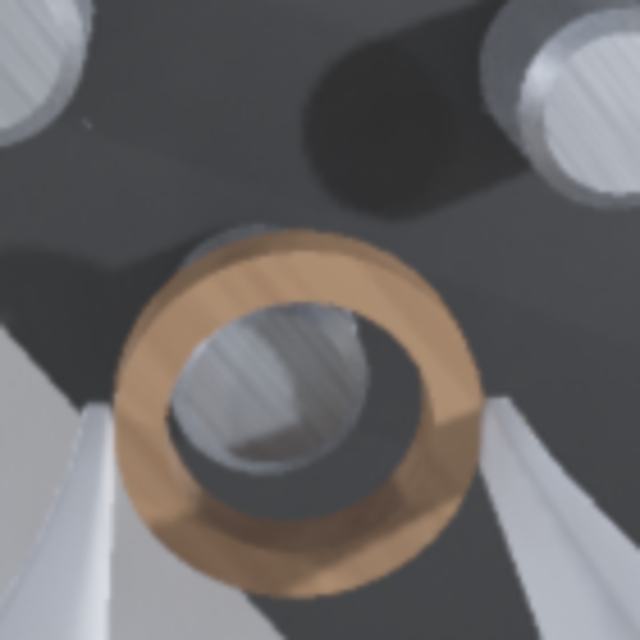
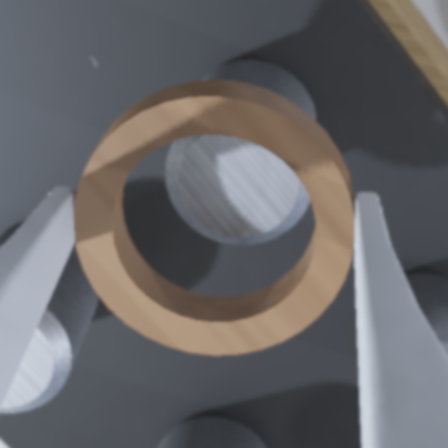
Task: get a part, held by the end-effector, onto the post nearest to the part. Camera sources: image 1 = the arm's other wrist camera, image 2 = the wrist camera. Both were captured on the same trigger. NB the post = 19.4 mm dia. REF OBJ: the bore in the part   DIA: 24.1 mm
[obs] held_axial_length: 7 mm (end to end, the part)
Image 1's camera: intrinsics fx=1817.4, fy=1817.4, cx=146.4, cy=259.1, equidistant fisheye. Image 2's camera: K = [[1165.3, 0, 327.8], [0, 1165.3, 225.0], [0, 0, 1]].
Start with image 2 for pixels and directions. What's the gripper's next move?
It's lined up and straight, so slide it straight on.
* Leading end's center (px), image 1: (294, 402)
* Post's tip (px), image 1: (269, 388)
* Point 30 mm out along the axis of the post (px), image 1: (290, 520)
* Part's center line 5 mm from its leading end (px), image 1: (298, 422)
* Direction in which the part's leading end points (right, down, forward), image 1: [0.00, -0.28, 0.96]
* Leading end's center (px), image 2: (219, 209)
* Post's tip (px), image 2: (238, 182)
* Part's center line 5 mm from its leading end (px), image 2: (215, 225)
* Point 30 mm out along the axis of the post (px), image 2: (218, 284)
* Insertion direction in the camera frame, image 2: [0.00, -0.39, 0.92]
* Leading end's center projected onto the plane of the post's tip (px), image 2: (224, 189)
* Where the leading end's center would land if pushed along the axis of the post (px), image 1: (289, 377)
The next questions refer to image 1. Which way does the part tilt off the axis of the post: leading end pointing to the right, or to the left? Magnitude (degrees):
0°
